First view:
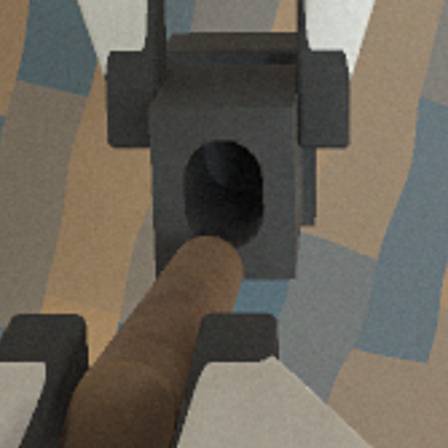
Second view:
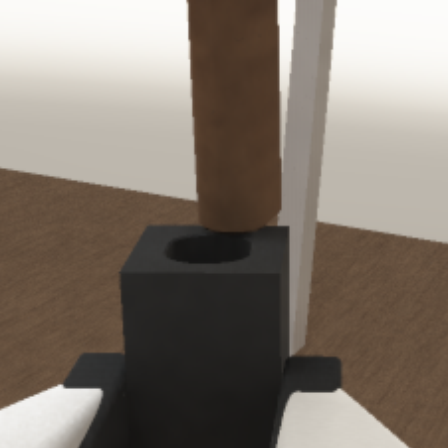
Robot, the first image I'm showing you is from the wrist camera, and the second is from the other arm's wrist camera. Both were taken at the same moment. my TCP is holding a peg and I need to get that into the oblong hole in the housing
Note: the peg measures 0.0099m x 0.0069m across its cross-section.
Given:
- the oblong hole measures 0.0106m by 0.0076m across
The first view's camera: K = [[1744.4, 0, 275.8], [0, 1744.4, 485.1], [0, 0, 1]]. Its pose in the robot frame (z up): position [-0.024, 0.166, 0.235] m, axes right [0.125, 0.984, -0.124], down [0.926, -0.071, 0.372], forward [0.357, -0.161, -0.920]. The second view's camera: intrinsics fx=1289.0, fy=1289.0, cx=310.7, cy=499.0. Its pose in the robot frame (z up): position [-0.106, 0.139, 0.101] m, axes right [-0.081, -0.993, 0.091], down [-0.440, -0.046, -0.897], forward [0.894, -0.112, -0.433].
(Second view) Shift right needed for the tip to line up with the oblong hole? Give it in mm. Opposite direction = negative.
-3.0
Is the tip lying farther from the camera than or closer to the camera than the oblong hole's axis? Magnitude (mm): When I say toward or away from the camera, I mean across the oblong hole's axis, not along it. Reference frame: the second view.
8.5 mm farther
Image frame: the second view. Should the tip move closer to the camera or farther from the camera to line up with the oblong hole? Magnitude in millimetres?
8.5 mm closer
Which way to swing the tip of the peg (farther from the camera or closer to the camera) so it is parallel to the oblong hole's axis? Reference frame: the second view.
Closer
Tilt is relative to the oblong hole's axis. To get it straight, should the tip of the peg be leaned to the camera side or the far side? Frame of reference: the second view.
Lean it 7° to the camera side.
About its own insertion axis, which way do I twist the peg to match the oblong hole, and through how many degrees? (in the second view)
Counterclockwise, through 18 degrees.
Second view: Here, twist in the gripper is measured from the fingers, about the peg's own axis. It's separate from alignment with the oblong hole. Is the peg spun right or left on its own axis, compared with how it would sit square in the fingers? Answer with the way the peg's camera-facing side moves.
Left
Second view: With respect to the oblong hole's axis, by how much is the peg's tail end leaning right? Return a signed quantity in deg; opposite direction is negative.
-1
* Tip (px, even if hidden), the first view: (203, 285)
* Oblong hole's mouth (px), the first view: (223, 195)
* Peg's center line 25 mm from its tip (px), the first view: (180, 327)
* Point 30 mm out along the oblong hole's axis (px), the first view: (199, 277)
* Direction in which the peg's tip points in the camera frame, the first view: [0.04, -0.25, 0.97]
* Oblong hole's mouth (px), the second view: (209, 247)
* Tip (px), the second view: (240, 217)
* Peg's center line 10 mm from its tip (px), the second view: (236, 114)
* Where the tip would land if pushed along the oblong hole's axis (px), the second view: (240, 225)
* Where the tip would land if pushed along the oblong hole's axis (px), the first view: (203, 283)
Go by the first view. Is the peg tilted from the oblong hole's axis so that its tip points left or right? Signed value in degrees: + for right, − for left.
0
